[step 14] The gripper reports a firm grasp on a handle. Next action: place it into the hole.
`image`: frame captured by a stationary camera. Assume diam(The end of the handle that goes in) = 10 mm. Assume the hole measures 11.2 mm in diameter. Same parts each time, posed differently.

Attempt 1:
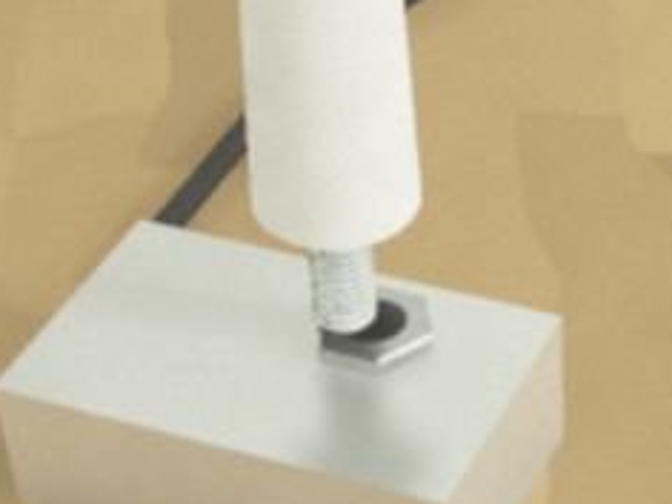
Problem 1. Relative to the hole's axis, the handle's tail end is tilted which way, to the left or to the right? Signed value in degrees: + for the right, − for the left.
1

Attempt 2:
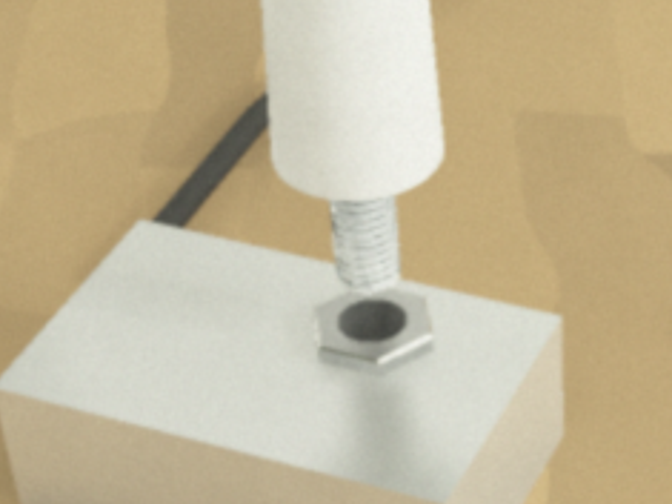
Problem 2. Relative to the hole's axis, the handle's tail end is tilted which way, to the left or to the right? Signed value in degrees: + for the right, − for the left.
0

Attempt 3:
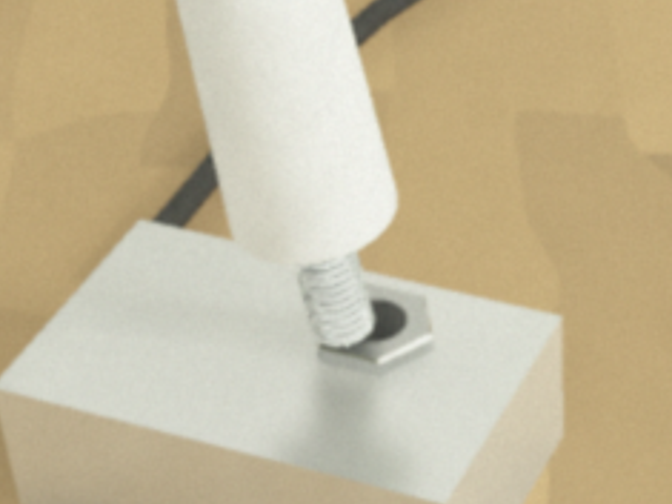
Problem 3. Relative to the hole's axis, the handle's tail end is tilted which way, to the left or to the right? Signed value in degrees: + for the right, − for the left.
-7

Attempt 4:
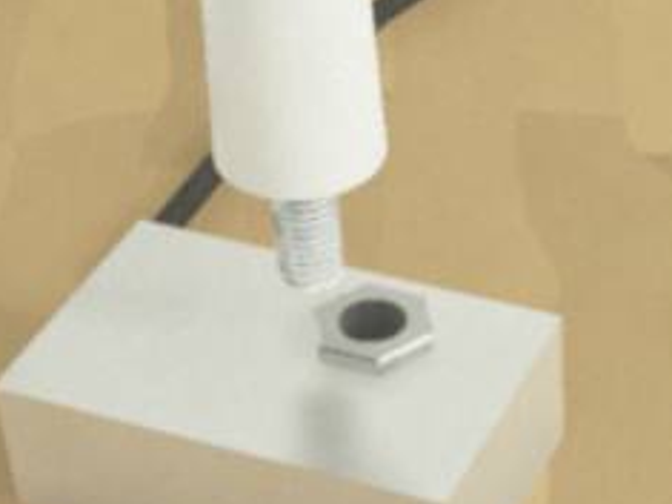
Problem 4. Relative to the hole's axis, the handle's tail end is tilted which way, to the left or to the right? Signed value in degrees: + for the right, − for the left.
1

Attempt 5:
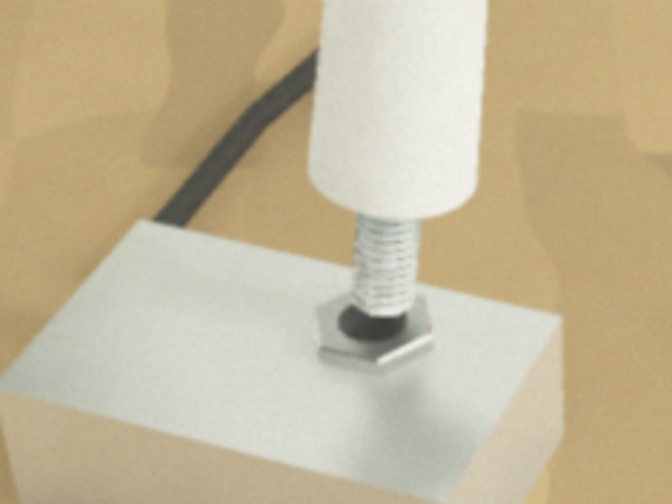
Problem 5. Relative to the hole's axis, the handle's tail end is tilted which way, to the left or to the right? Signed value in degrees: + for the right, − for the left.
8

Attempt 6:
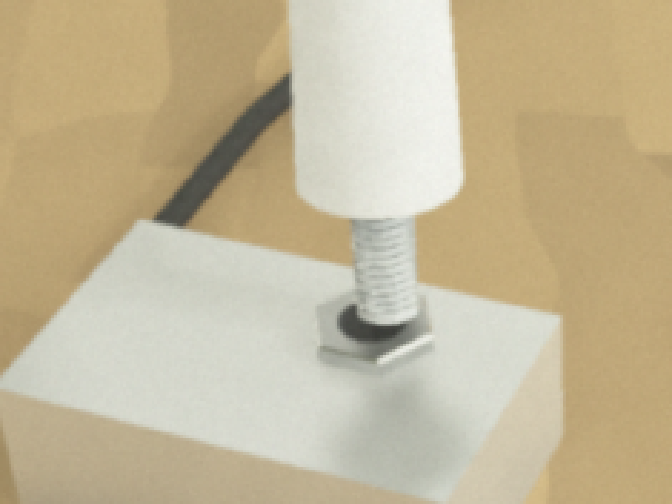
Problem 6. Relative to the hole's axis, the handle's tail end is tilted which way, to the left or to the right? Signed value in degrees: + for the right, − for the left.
1

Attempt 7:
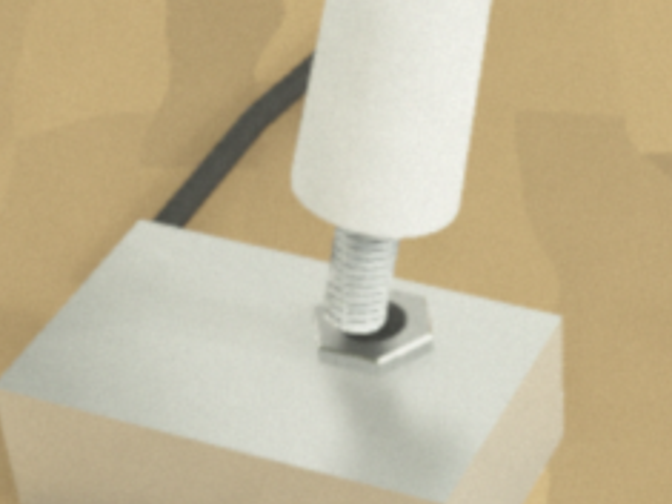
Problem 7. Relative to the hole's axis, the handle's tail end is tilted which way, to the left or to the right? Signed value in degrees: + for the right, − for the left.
13

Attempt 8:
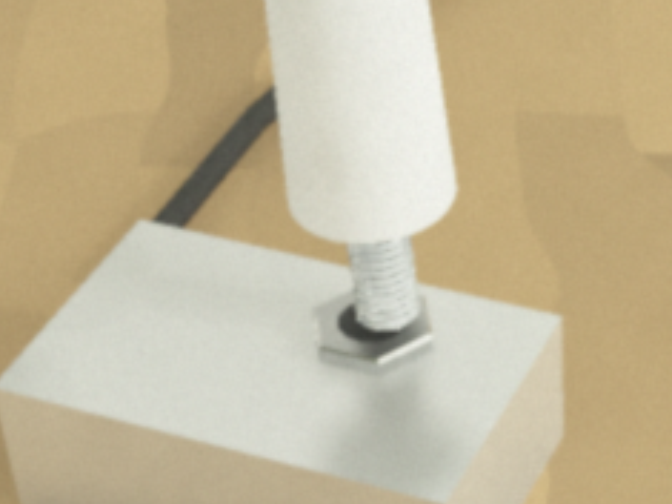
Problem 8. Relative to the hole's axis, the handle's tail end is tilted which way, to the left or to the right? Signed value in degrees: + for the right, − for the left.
-3
